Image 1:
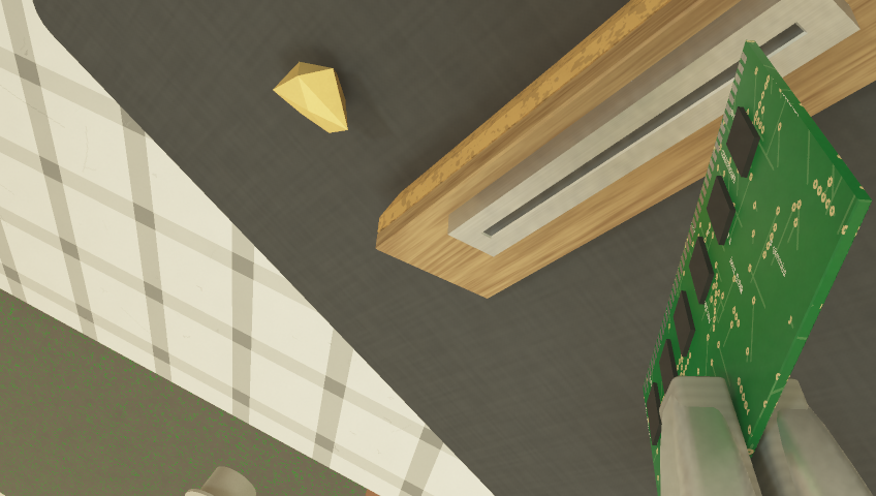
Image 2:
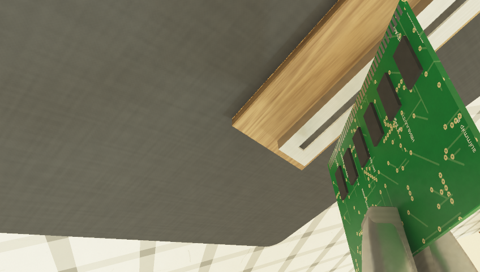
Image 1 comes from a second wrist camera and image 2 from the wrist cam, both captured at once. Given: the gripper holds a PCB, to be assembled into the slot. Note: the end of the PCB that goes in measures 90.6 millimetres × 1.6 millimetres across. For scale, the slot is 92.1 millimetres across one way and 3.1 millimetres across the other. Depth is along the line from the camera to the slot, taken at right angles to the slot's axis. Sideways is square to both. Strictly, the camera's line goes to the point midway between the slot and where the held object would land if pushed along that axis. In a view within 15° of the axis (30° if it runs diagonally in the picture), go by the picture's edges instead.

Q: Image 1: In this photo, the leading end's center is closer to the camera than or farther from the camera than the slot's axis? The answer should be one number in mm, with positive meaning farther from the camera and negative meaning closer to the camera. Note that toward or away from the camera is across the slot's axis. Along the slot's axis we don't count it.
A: 7

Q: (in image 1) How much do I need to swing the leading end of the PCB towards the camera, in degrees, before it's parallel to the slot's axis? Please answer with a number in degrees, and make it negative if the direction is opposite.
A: 21.5

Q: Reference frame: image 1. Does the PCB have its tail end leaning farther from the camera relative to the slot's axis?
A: no

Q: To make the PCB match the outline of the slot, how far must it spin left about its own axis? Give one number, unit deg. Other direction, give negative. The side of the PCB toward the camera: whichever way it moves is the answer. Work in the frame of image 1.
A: -37.4
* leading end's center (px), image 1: [688, 243]
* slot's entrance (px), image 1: [613, 152]
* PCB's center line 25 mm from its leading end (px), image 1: [709, 317]
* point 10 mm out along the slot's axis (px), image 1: [617, 184]
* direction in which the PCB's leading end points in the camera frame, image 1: [0.14, -0.57, 0.81]
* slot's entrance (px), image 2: [375, 80]
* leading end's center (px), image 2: [355, 103]
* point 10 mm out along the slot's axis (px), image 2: [382, 91]
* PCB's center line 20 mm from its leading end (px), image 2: [371, 148]
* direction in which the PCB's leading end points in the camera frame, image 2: [-0.09, -0.82, 0.56]
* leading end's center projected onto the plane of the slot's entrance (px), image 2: [341, 75]
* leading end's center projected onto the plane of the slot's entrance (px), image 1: [673, 161]

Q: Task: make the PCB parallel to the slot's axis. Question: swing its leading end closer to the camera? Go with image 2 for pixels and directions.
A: no
